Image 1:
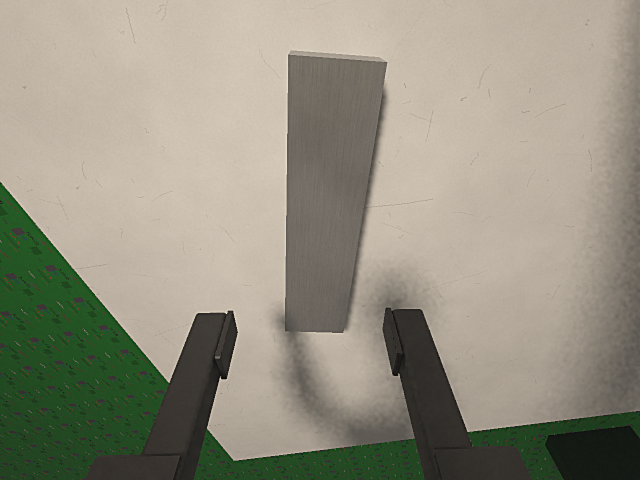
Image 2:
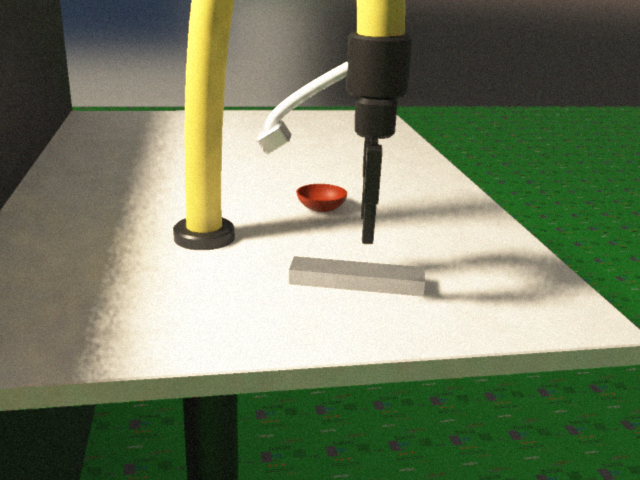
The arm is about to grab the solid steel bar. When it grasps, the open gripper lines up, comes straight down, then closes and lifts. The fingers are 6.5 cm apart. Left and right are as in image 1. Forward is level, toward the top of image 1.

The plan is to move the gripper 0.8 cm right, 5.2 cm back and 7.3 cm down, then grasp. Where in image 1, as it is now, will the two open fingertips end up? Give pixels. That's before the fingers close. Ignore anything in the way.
(278, 293) and (369, 291)

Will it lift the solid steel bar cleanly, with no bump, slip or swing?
No

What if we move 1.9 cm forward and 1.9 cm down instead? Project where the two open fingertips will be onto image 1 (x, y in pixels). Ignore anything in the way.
(237, 260) and (380, 258)

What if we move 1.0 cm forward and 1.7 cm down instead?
(239, 277) and (379, 275)
